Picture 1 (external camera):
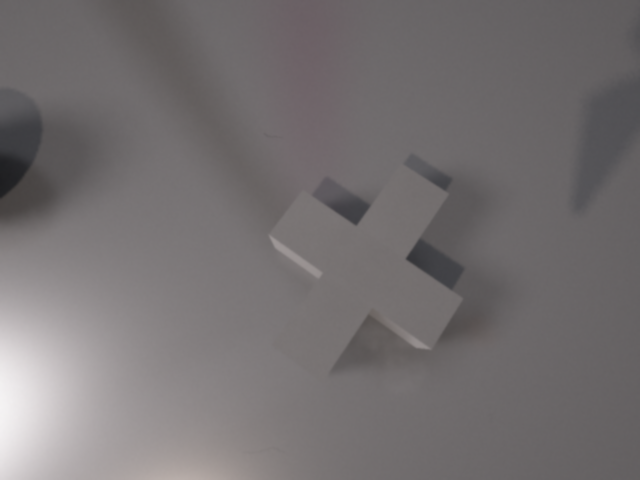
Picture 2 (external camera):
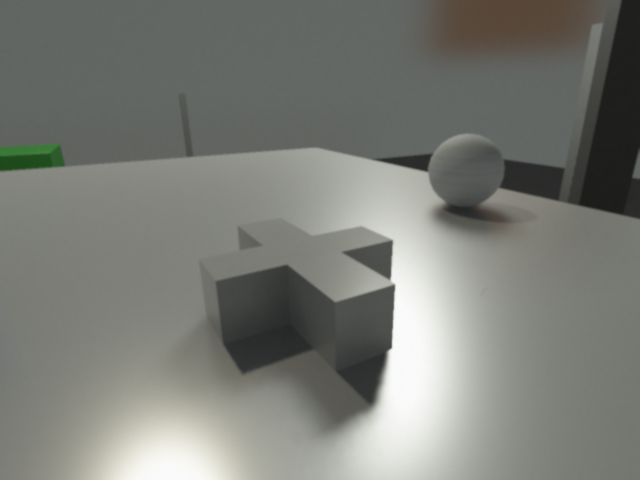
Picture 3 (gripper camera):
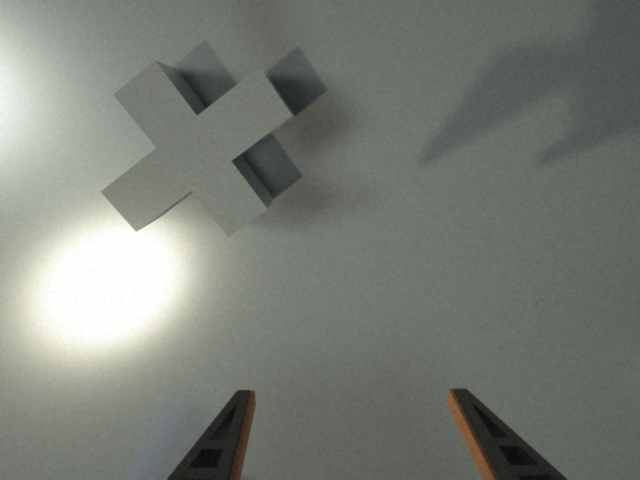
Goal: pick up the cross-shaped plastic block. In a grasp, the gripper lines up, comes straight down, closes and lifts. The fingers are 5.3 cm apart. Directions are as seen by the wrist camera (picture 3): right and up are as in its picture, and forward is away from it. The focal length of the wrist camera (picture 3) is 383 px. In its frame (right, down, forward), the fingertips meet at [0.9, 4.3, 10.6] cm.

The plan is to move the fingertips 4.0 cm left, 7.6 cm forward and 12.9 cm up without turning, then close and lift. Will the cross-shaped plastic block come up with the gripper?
No.

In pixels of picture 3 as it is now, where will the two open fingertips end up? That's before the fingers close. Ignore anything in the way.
[197, 57] and [309, 58]
